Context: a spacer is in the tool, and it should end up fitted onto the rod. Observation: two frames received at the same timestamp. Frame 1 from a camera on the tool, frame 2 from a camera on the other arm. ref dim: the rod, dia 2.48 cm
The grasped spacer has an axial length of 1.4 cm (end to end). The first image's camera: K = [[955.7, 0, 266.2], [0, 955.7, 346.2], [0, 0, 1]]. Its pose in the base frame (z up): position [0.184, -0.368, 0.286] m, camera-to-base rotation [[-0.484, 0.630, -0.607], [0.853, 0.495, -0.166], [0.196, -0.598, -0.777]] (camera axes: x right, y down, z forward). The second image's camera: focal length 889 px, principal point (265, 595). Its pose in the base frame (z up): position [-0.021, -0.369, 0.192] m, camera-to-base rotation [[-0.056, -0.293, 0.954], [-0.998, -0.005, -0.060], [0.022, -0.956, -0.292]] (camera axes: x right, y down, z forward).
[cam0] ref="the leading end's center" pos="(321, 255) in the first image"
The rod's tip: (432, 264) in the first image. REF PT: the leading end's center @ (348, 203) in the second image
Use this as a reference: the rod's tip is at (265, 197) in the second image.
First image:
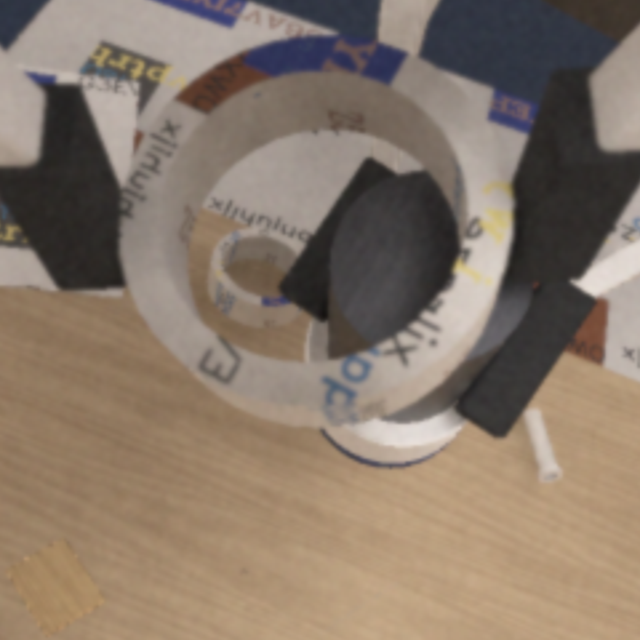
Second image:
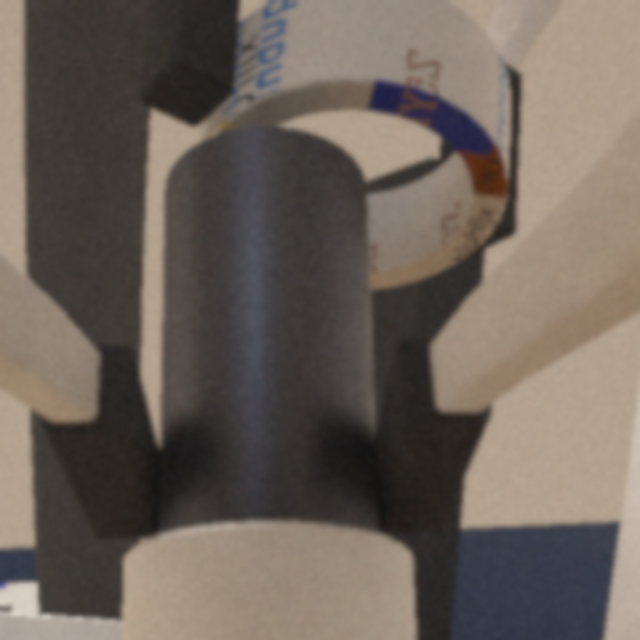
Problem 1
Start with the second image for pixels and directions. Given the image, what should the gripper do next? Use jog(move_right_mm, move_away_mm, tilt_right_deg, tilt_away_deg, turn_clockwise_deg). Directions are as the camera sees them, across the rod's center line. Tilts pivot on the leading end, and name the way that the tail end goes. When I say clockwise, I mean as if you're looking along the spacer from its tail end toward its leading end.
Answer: jog(-10.5, -8.3, -5, -3, 0)
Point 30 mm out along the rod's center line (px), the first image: (470, 160)
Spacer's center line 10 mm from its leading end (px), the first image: (313, 224)
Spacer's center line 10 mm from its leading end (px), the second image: (352, 138)
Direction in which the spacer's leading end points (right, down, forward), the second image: [-0.08, 0.97, -0.23]
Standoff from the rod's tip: 4 mm
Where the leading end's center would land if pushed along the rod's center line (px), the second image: (349, 234)
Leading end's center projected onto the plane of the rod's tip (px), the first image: (321, 267)
